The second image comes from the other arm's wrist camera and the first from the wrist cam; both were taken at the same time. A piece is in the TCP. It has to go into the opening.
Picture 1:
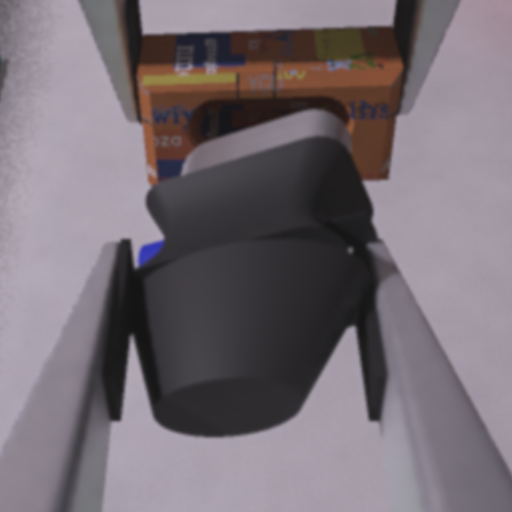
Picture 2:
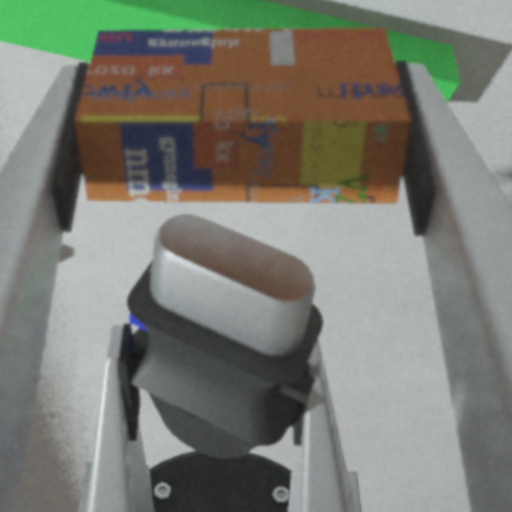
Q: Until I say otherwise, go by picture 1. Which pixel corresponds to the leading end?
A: (265, 151)

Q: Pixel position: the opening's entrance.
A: (268, 126)

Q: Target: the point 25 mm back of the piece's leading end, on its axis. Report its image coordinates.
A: (250, 247)

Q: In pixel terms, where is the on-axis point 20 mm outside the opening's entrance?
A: (272, 190)

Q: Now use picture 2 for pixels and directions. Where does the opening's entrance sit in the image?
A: (240, 169)

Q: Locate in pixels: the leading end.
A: (234, 255)

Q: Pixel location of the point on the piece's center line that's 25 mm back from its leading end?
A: (219, 340)

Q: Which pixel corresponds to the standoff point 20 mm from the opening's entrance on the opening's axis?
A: (240, 250)

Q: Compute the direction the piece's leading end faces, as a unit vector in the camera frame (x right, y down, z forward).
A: [0.07, -0.79, -0.61]

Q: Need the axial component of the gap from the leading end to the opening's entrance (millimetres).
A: 16 mm

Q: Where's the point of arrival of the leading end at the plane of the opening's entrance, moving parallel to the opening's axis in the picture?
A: (233, 189)

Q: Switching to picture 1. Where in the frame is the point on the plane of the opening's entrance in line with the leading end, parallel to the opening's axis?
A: (263, 103)

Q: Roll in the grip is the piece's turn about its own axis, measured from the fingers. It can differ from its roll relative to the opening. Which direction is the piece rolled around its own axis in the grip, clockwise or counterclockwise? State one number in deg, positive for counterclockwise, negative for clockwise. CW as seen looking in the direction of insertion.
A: 23.3

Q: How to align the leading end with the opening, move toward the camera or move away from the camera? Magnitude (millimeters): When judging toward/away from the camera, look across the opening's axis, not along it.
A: away, 5 mm

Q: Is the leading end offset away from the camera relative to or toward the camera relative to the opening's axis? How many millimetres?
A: toward, 5 mm

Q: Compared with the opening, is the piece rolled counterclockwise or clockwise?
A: counterclockwise

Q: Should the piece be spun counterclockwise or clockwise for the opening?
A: Clockwise

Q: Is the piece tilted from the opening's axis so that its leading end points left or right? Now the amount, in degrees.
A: right, 7.0°

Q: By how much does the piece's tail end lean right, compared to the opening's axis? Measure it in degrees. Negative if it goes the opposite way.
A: -7.0

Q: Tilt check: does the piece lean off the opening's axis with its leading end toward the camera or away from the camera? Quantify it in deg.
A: toward, 0.9°

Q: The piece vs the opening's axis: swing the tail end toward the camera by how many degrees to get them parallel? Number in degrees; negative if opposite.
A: 0.9
